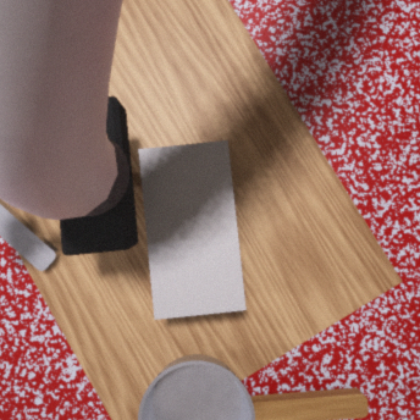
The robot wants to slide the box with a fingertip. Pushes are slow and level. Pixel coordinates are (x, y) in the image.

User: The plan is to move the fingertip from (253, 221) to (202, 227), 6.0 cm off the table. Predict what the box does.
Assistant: It slides along with almost no turn.
